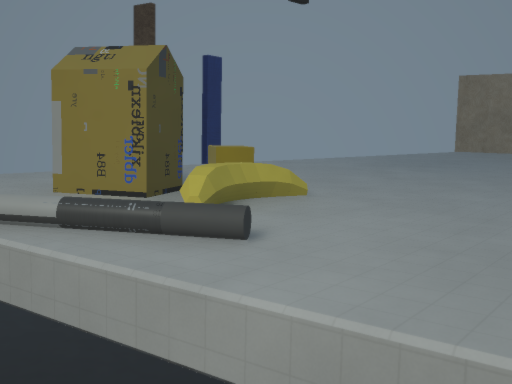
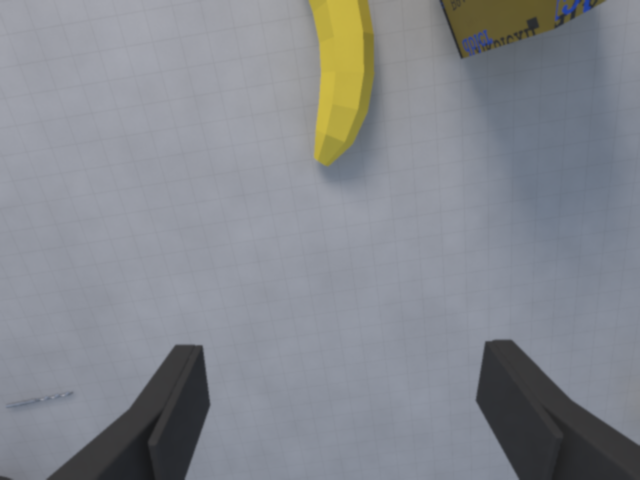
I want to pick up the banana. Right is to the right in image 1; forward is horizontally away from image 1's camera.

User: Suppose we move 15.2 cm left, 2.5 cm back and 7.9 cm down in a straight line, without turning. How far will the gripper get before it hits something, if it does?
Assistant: About 15.0 cm
